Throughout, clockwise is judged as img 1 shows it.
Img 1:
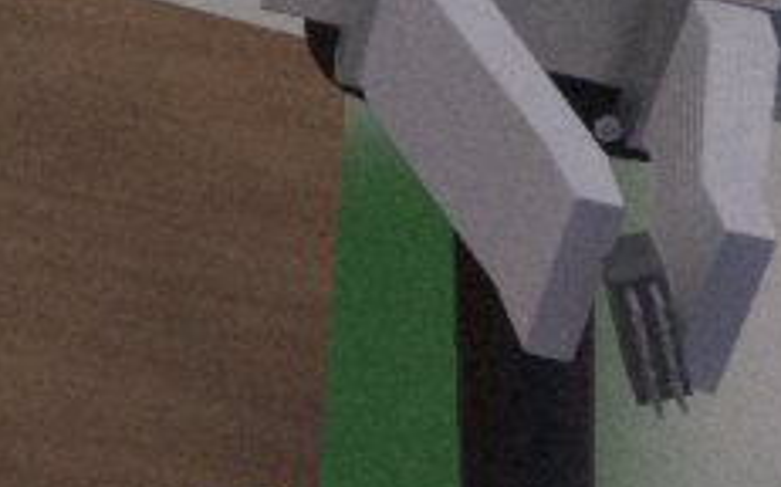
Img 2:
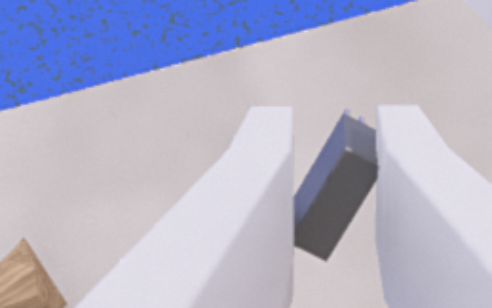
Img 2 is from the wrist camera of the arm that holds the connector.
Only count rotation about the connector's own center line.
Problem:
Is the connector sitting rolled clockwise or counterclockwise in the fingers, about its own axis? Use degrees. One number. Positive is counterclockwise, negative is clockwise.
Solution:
29
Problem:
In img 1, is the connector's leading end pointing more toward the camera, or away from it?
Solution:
toward
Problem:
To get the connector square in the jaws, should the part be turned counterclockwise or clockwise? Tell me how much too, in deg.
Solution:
clockwise, 29°
